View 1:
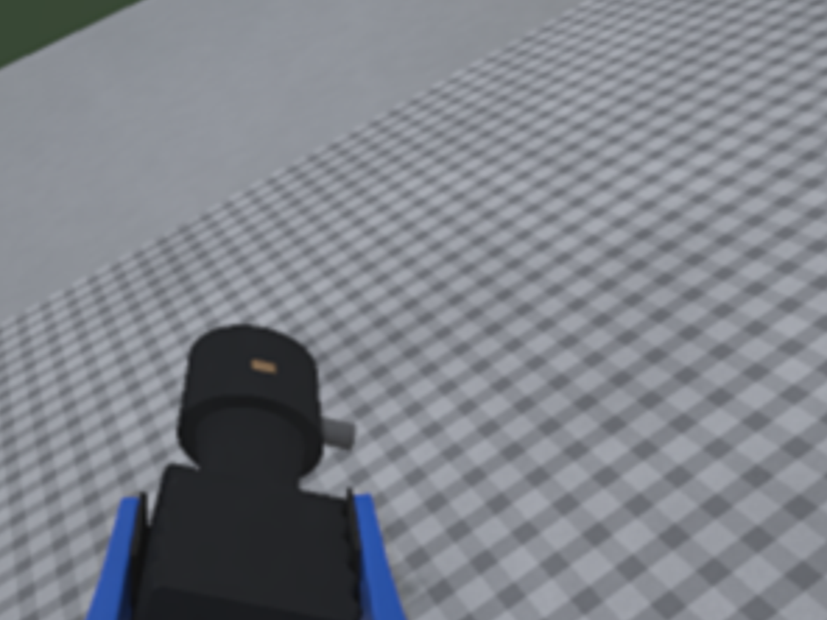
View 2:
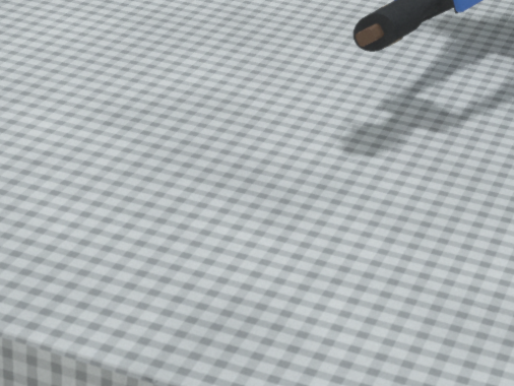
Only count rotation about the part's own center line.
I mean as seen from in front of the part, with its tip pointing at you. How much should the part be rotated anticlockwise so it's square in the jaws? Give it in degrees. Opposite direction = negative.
-14
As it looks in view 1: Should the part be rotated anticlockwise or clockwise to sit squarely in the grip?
Anticlockwise
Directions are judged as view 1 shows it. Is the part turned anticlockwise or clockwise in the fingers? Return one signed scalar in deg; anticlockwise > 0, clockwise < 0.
-14
